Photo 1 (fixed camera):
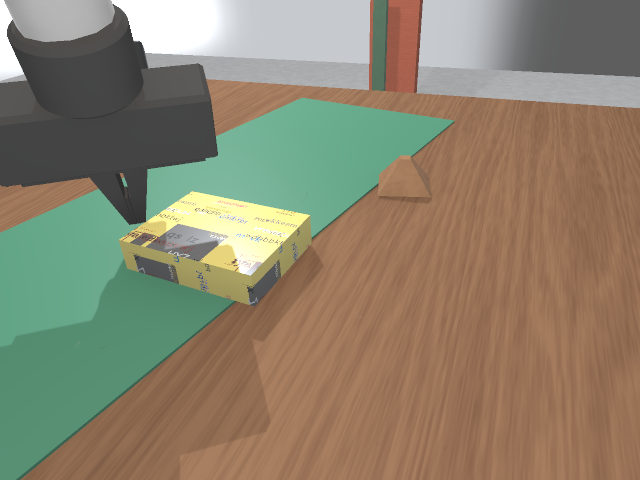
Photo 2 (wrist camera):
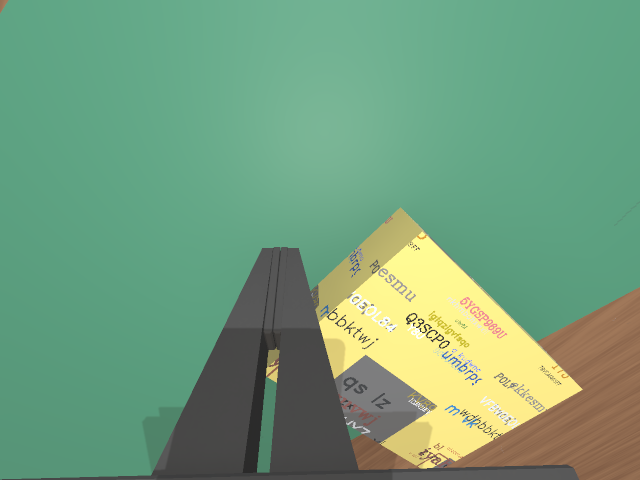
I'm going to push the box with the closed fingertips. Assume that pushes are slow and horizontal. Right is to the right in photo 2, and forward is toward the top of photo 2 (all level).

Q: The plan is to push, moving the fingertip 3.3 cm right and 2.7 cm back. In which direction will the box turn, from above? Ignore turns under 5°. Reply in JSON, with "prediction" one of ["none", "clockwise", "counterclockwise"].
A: {"prediction": "none"}

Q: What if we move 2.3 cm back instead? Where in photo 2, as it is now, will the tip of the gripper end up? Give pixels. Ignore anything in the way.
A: [285, 312]

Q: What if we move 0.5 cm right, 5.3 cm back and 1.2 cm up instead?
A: [299, 396]
